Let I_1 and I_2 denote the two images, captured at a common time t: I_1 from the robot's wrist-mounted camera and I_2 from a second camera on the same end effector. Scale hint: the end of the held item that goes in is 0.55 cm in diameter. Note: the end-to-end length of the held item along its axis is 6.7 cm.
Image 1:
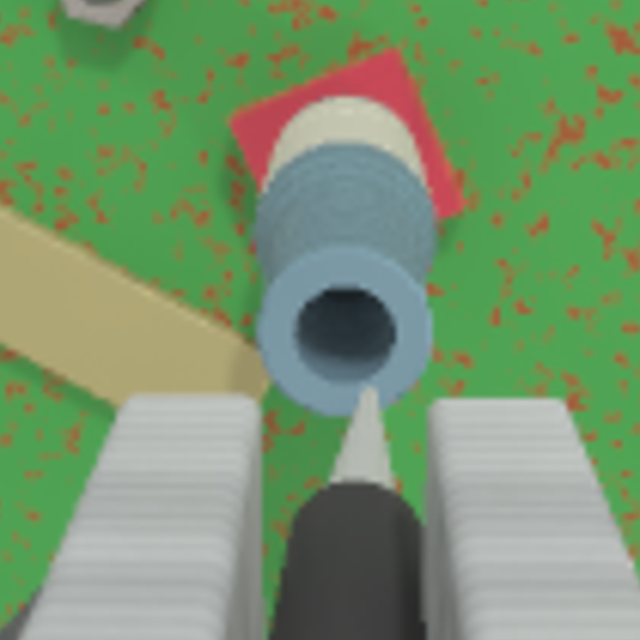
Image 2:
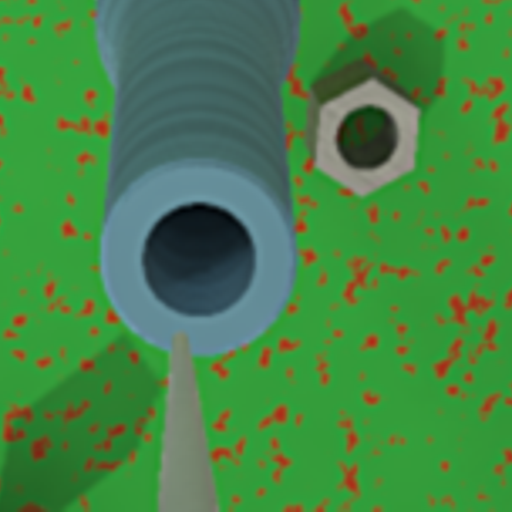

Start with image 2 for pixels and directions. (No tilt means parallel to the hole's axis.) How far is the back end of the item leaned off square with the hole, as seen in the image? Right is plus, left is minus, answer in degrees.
1.9°

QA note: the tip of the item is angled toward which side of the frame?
Left

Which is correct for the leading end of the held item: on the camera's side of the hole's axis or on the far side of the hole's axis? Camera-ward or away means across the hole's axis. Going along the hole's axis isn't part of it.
camera's side

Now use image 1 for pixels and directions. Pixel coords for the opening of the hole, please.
[344, 335]

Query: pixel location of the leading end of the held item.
[369, 393]

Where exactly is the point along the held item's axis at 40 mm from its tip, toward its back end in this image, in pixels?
[352, 593]

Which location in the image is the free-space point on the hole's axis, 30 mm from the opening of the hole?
[344, 442]

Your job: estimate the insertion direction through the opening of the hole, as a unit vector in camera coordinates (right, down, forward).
[0.01, -0.31, 0.95]

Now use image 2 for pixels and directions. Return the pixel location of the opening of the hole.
[199, 259]

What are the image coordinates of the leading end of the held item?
[180, 339]

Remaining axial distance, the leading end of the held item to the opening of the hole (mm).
13.9 mm

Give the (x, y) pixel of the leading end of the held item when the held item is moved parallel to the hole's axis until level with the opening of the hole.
[181, 236]

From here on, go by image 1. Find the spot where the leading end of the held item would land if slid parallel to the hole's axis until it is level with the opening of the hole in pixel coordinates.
[367, 348]

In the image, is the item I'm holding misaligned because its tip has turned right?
Yes

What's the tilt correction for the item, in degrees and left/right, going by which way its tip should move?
2.0° left

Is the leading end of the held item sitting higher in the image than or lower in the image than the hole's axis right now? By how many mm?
lower, 1.1 mm

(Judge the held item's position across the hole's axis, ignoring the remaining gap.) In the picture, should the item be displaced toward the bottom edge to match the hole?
No
